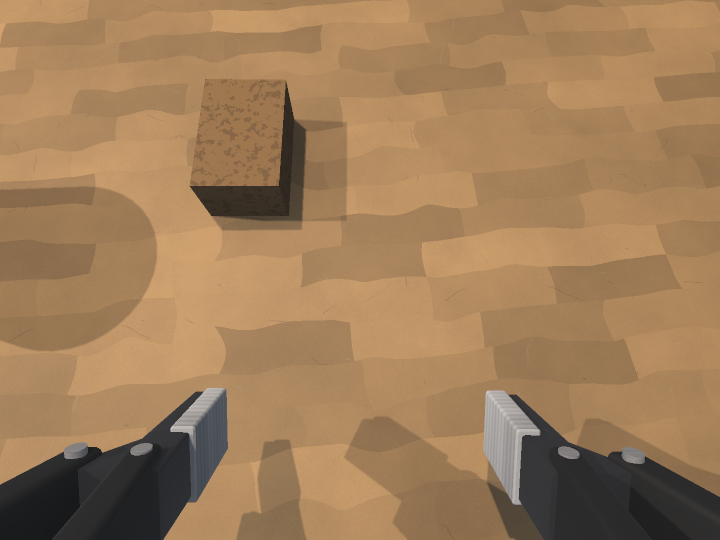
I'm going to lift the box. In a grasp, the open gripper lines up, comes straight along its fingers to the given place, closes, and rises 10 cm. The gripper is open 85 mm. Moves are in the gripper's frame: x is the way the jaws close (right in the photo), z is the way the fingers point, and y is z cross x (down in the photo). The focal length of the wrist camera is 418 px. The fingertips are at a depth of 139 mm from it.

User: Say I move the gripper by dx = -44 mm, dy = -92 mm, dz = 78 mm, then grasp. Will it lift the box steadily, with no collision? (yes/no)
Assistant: yes
